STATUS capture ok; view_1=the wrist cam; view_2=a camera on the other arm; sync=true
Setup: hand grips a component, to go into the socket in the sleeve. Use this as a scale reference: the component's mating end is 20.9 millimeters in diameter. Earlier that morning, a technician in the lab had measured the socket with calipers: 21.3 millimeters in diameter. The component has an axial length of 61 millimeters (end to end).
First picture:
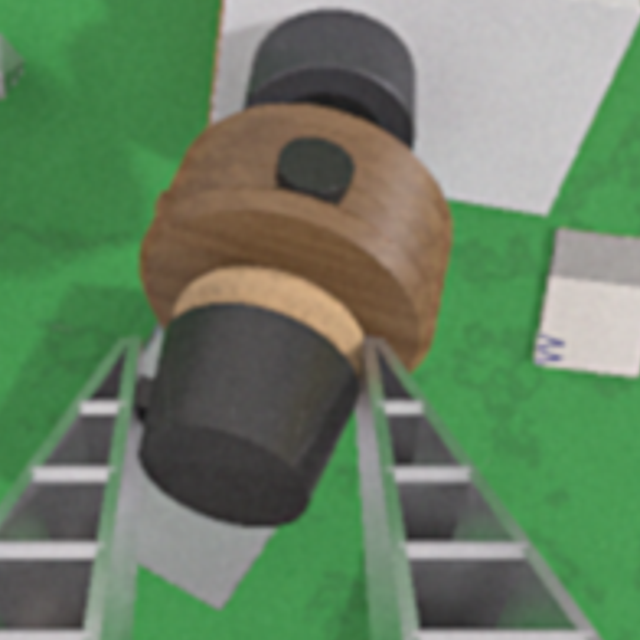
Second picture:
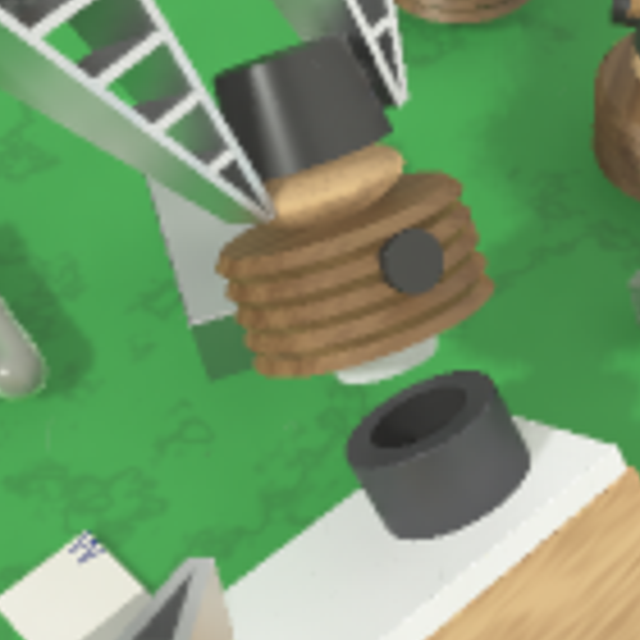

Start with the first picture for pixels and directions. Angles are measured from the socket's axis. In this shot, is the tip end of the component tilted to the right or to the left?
It's tilted to the right.
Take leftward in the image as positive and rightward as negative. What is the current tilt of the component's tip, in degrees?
-9.0°
